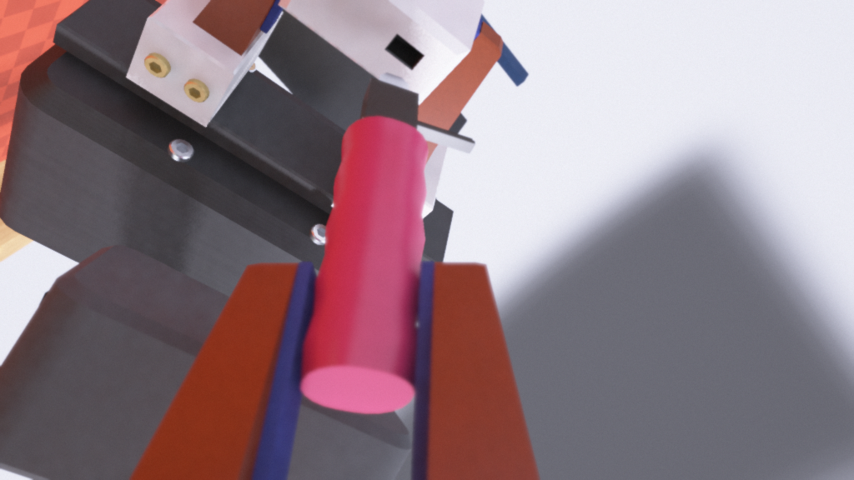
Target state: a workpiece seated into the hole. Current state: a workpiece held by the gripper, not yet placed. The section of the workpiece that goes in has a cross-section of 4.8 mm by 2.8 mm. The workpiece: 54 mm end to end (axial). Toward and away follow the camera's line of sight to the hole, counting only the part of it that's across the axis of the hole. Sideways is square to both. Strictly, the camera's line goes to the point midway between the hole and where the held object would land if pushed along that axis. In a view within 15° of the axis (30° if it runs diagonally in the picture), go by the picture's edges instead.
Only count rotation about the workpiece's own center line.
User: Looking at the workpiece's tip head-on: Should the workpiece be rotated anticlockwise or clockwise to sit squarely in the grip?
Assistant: Clockwise
